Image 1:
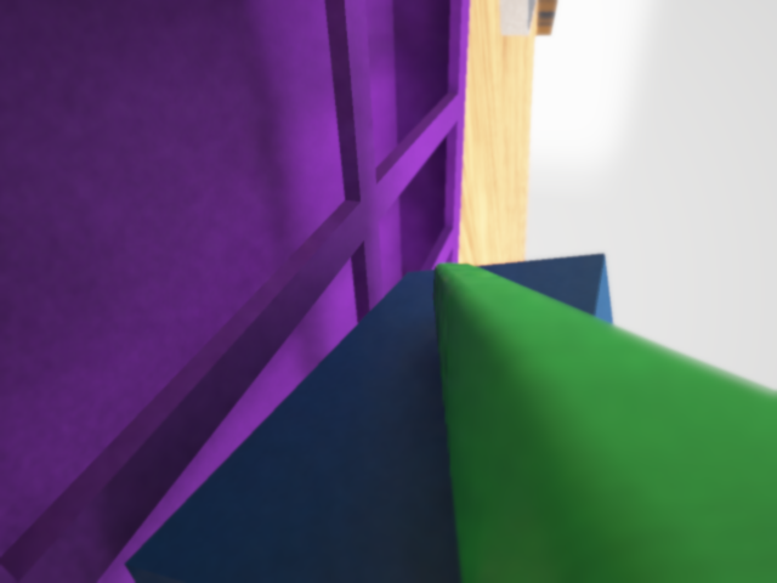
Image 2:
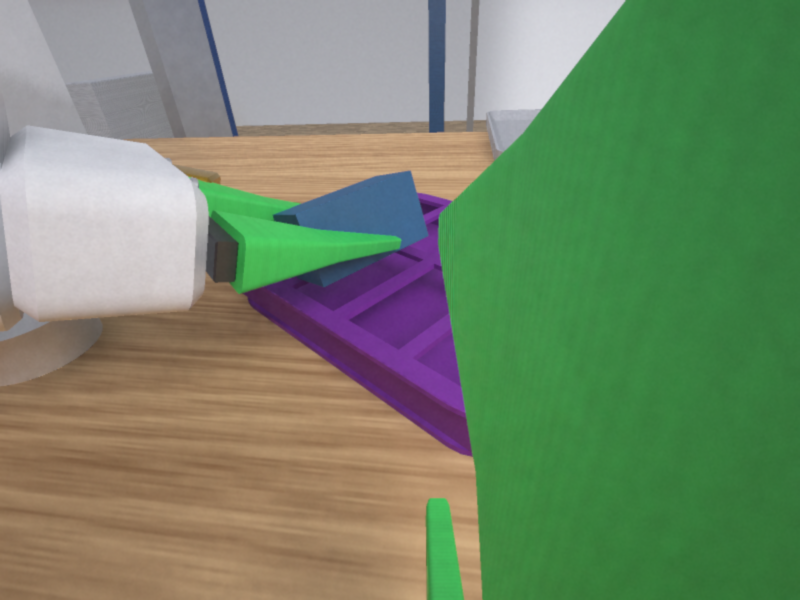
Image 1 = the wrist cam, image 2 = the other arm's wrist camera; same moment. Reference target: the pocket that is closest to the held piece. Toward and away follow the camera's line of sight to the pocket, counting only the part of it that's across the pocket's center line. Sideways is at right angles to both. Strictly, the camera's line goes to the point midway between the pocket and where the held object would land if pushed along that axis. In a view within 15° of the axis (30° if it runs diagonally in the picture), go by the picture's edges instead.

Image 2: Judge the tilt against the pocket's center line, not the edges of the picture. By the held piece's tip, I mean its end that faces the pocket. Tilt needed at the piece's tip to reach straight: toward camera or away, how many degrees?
Away, 12°

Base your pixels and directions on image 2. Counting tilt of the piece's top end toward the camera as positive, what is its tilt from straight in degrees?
-12°

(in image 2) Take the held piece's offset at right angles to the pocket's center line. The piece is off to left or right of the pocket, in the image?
Right

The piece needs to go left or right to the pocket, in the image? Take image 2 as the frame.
Left

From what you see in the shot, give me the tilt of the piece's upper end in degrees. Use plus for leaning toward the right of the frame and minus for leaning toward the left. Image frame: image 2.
-12°
